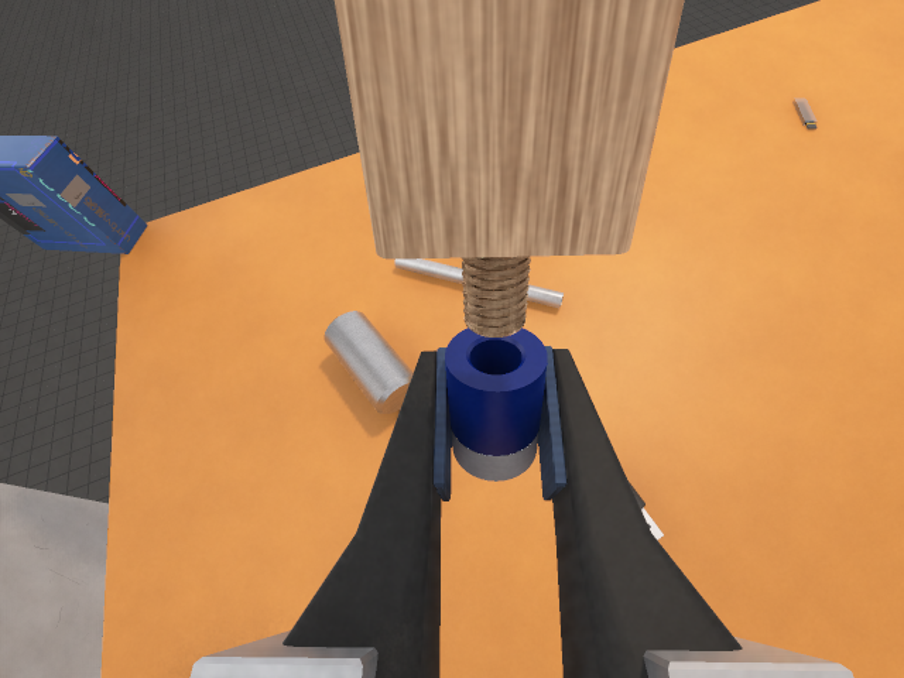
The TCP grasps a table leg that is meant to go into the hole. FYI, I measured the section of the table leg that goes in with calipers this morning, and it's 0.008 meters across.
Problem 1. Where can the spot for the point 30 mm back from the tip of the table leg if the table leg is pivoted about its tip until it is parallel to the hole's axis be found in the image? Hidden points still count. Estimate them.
(498, 33)
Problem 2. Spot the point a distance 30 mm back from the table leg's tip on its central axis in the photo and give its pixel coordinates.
(499, 33)
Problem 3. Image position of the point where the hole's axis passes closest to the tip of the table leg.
(497, 278)
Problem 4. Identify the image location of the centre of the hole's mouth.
(495, 353)
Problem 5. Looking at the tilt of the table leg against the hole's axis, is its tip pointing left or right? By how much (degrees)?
0°
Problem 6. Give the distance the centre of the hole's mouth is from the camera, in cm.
7.2 cm
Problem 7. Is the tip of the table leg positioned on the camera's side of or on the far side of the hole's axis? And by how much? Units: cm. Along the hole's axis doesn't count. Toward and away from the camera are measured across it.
Camera's side, 0.97 cm
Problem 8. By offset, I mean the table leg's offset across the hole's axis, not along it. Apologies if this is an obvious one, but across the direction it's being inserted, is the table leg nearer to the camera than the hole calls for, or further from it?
nearer
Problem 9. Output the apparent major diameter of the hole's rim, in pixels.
53 px
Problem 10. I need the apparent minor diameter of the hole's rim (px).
35 px
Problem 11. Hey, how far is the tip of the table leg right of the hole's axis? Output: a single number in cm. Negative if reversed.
-0.02
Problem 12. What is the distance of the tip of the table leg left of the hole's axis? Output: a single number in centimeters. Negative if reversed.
0.02
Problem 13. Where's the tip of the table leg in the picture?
(495, 319)
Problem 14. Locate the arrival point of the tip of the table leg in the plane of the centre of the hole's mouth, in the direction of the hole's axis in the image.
(493, 398)
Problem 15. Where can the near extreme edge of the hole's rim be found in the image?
(495, 372)
